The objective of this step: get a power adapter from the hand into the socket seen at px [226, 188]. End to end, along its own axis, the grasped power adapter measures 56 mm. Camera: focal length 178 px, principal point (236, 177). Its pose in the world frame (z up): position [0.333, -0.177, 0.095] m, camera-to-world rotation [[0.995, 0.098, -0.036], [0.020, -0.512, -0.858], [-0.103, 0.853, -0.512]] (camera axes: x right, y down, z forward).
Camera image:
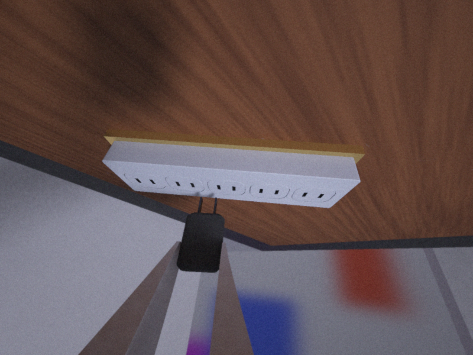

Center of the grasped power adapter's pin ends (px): (209, 198)
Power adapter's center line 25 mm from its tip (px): (204, 226)
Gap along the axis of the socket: 0.68 cm
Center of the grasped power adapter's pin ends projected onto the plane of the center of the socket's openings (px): (210, 191)
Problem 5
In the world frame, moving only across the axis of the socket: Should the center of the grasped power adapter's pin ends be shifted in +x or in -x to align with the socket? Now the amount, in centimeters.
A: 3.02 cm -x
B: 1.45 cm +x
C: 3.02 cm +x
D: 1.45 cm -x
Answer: B
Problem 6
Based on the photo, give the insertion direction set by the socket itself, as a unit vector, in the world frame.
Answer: [0.00, 0.00, -1.00]
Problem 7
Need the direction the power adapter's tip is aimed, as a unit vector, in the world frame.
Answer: [-0.06, -0.10, -0.99]
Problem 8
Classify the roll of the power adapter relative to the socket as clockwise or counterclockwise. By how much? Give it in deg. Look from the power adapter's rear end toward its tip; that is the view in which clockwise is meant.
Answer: Hard to tell from this view: probably between 26° clockwise and 2° counterclockwise. I'd look again from closer, or from another side.
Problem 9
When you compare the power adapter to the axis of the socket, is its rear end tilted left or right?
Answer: Right
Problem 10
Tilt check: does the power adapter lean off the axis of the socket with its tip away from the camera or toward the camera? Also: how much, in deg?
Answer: 6° away
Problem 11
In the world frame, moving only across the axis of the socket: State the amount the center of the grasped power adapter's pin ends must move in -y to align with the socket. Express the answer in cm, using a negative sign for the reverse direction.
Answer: -1.00
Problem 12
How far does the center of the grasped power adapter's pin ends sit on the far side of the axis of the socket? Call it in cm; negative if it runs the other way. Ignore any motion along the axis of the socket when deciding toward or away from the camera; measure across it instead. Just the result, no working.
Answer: 1.20
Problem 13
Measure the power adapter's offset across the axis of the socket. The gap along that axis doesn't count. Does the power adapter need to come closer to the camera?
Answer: Yes.
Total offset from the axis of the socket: 1.76 cm
